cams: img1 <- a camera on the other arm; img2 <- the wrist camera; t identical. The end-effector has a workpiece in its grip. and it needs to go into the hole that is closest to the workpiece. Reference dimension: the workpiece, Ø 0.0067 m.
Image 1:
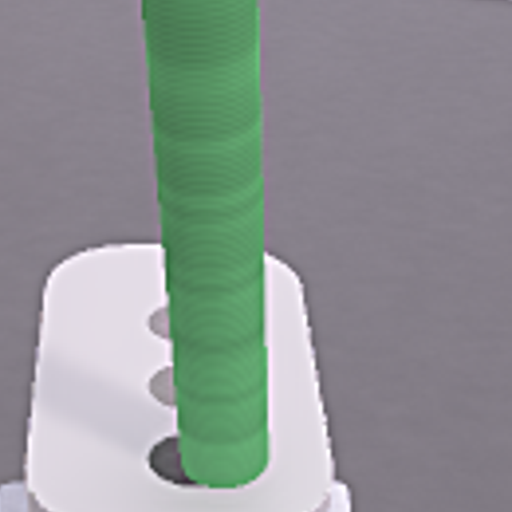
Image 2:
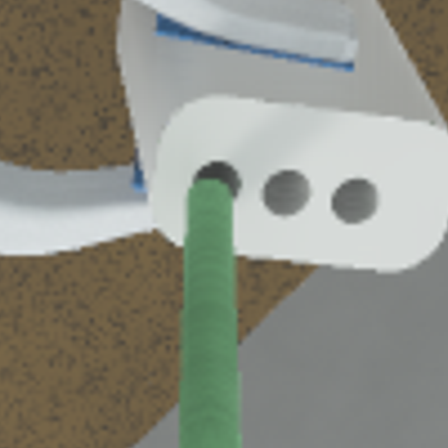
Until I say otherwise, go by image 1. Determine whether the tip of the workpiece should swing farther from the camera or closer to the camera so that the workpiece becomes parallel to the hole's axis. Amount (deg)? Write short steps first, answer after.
Tip at [225, 457]
30 mm back along its center line: [205, 95]
If it were straight, that would be at [241, 64]
The difference has a component of 25.7 px closer to the camera
At about 6.02 px/mm, that's 25.7 / 6.02 = 4.3 mm
Its tail end leans asin(4.3 / 30) = 8° that way, so its tip points farther from the camera
=> 8° closer
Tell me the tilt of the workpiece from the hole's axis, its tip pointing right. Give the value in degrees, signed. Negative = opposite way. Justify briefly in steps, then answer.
Tip at [225, 457]
30 mm back along its center line: [205, 95]
If it were straight, that would be at [241, 64]
The difference has a component of 35.1 px left
At about 16.31 px/mm, that's 35.1 / 16.31 = 2.2 mm
Its tail end leans asin(2.2 / 30) = 4° that way, so its tip points right
=> 4
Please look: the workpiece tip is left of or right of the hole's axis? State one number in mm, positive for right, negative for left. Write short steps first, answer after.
Tip at [225, 457], hole at [195, 459]
Gap along the axis ≈ 0.7 mm
Pushed straight in, it lands at [224, 464]
Its miss has a component of 29.7 px right
Scale that way ≈ 13.12 px/mm
Offset = 29.7 / 13.12 = 2.3 mm
=> 2.3
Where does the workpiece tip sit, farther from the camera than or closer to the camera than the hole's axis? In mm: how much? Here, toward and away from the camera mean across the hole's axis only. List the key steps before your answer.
Image 1: tip at [225, 457], hole at [195, 459]
Image 2: tip at [209, 201], hole at [216, 185]
Let g be the gap along the axis, d the offset away from image 1's camera, and s the offset to the right in image 1
s ≈ 2.3 mm
In image 1 it looks 0.2 mm out along the axis: 0.82 g + 0.58 d - 0.01 s = 0.2
In image 2 it looks -1.6 mm across the axis (right is positive): 0.88 d - 0.48 s = -1.6
Solving: g = 0.7 mm, d = -0.6 mm
=> 0.6 mm closer
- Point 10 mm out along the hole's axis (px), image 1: [198, 345]
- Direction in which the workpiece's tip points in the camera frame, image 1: [0.07, 0.68, 0.73]
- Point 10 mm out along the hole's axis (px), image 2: [225, 216]
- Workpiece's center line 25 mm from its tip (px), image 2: [209, 268]
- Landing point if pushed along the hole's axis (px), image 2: [208, 199]
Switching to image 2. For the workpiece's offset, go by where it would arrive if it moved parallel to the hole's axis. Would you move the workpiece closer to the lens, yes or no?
Yes
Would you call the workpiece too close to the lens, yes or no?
No
